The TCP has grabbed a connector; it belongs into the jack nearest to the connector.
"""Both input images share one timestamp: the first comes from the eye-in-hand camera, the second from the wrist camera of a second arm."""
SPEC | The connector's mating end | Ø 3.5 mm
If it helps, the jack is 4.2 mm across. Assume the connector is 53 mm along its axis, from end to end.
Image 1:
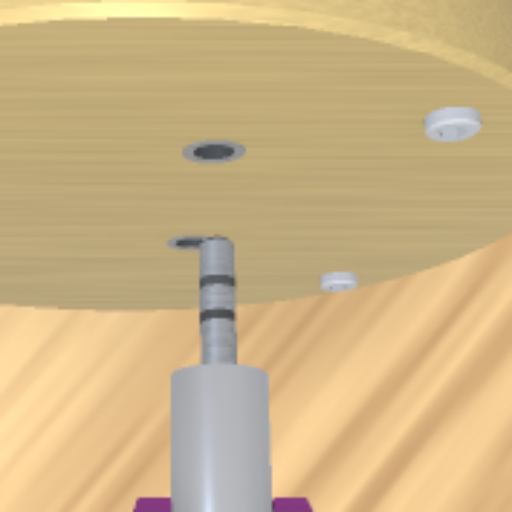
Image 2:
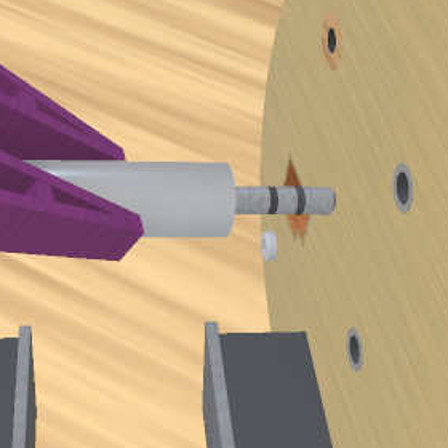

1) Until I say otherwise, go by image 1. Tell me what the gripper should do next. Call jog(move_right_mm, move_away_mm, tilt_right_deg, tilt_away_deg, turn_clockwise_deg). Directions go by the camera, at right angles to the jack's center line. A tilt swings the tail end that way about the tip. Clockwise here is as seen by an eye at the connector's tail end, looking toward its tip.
jog(-0.1, -1.3, 0, 5, 0)
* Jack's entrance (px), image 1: [213, 151]
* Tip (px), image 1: [216, 240]
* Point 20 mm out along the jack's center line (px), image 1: [218, 346]
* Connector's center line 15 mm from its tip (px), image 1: [219, 386]
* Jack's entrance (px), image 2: [402, 188]
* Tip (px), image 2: [332, 200]
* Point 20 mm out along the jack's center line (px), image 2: [247, 197]
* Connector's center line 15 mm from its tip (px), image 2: [216, 200]
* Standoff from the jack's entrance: 9.0 mm
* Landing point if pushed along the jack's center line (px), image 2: [401, 196]
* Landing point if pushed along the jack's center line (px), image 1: [214, 156]
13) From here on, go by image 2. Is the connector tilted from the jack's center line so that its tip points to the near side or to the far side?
Far side
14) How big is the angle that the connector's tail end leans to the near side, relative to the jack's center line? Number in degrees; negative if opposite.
+2
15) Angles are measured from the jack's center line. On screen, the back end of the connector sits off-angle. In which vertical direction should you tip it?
Down
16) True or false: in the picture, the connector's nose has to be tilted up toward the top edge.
True
